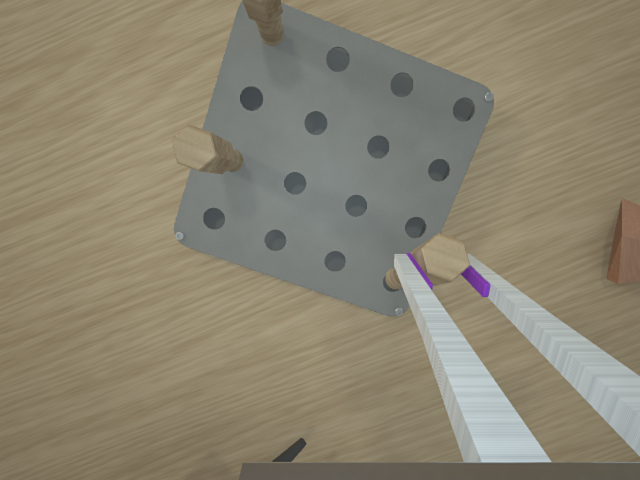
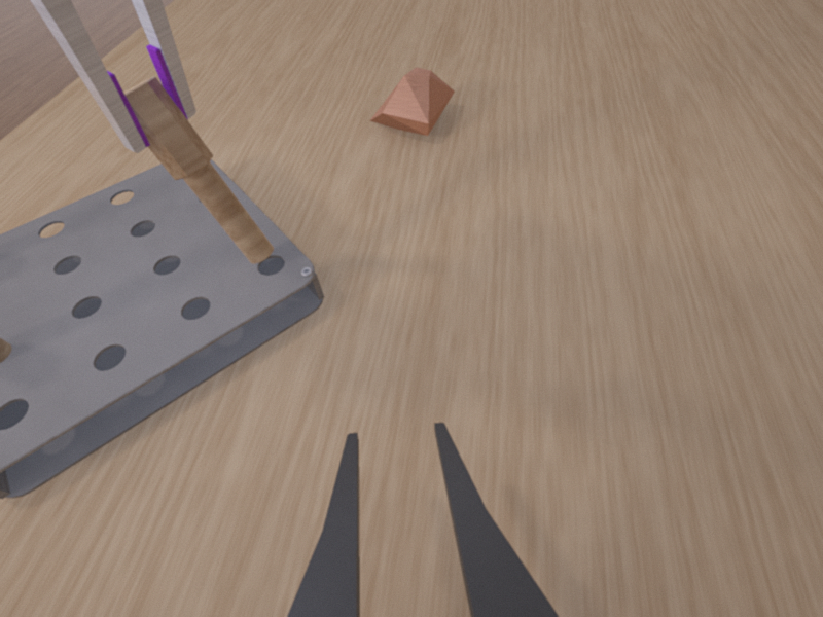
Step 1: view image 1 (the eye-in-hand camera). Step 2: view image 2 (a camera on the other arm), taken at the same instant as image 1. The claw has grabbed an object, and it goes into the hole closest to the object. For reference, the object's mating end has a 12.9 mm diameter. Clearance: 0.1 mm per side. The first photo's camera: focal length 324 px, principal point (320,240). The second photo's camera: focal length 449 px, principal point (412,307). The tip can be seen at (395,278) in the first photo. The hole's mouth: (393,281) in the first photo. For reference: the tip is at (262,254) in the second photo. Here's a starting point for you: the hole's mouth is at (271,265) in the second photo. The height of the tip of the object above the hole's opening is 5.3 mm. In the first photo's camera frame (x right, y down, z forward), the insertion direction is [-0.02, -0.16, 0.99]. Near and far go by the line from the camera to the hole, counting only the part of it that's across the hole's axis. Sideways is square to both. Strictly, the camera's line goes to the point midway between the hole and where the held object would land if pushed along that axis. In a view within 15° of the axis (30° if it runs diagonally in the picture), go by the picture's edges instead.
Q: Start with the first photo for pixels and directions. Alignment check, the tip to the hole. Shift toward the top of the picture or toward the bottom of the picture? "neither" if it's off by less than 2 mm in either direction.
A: Down
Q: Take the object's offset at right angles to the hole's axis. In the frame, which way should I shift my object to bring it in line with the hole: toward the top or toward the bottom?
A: bottom
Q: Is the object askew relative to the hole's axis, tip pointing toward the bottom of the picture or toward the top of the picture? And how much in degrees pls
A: Down, 22 deg
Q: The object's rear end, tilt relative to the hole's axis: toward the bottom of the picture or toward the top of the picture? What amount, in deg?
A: Up, 22 deg
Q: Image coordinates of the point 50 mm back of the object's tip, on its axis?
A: (421,267)
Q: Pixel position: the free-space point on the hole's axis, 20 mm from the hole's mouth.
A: (401,292)
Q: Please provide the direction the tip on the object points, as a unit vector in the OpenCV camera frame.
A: [0.00, 0.22, 0.98]
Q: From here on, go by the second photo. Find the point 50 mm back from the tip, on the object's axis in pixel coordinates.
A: (188,160)
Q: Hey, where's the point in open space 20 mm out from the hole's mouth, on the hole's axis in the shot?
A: (256,234)
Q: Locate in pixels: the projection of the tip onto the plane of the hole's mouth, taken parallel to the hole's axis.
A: (265,262)
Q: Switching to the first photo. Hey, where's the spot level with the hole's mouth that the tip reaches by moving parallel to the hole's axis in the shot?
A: (393,276)
